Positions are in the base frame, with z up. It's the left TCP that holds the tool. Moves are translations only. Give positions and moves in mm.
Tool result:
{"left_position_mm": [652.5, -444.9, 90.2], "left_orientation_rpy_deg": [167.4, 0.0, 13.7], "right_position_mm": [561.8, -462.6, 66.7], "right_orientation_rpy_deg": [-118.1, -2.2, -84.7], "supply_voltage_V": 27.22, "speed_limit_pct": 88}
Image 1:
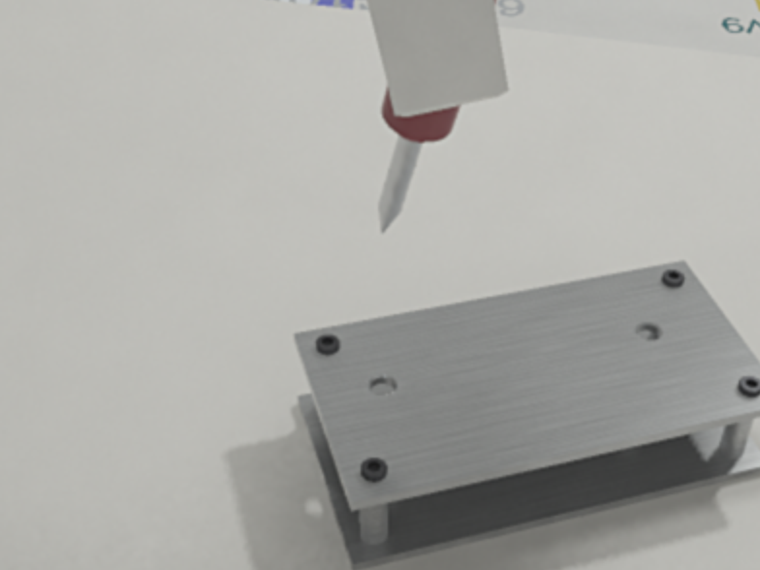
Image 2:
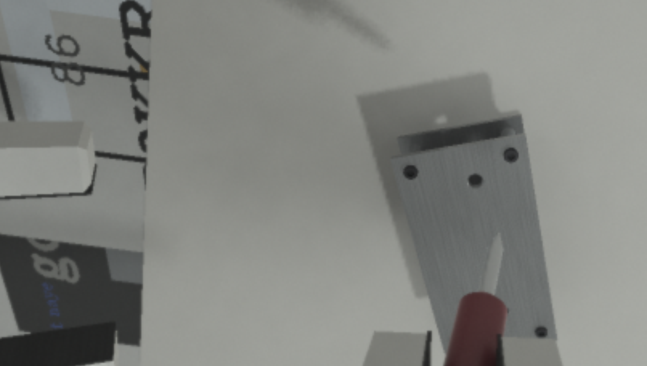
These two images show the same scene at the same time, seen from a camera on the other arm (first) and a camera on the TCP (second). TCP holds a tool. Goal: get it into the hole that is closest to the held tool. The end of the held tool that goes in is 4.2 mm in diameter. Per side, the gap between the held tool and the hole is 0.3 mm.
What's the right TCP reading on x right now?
561.8
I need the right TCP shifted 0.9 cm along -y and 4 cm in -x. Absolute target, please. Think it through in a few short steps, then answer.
Now at [561.8, -462.6, 66.7]
Move by [-40.0, -9.0, 0.0]
x: 561.8 - 40.0 = 521.8
y: -462.6 - 9.0 = -471.6
z: 66.7 + 0.0 = 66.7
Final answer: [521.8, -471.6, 66.7]
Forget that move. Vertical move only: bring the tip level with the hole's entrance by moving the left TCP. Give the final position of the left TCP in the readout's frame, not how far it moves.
[652.5, -444.9, 59.4]
